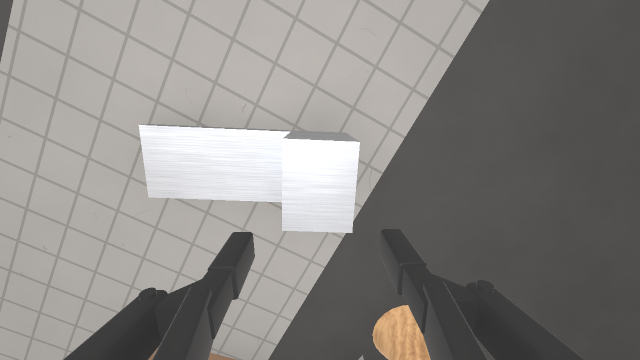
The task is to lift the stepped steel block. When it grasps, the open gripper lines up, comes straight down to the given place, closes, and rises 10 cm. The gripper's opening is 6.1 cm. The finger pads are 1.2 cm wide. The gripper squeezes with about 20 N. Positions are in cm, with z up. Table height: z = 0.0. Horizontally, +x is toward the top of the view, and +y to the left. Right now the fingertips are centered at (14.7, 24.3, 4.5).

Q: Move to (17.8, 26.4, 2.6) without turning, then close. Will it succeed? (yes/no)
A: no

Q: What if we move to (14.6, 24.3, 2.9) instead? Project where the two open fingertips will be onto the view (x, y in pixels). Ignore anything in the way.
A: (261, 233) and (372, 231)

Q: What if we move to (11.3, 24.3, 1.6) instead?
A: (268, 272) and (365, 270)

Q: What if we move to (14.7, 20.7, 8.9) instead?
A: (335, 316) and (526, 311)
